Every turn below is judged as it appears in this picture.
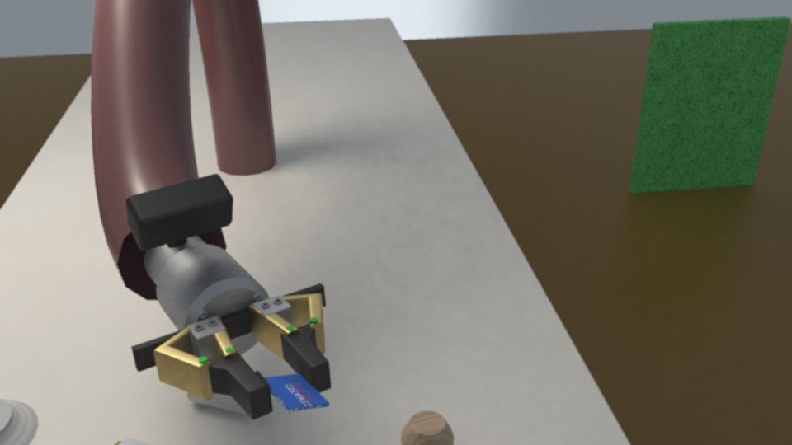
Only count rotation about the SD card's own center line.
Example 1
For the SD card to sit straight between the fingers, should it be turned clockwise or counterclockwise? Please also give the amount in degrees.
Counterclockwise, 19°
